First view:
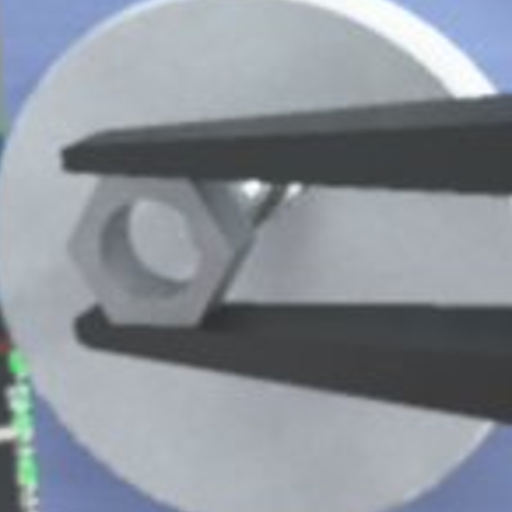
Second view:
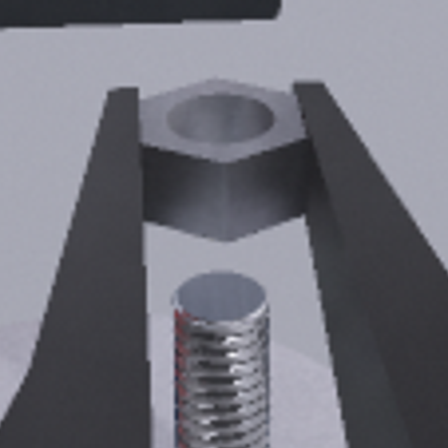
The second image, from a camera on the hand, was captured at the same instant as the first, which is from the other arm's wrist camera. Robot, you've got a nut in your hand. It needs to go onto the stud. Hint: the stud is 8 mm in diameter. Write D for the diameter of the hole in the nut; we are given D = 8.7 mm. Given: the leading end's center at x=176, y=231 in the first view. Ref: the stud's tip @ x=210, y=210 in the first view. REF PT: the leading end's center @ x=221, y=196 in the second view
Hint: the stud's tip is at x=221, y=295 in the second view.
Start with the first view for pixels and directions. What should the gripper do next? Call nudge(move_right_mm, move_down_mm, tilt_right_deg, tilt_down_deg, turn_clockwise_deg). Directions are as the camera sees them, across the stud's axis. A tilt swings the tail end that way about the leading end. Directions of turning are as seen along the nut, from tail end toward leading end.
nudge(0.1, 0.1, 0, 0, 0)
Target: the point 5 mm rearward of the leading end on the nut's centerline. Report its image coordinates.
x=156, y=245
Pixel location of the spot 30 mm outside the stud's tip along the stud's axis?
x=80, y=299
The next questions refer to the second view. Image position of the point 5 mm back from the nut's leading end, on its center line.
x=220, y=139
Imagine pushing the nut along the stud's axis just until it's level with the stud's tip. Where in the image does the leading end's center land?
x=222, y=295
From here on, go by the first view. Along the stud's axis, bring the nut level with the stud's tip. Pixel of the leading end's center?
x=209, y=208
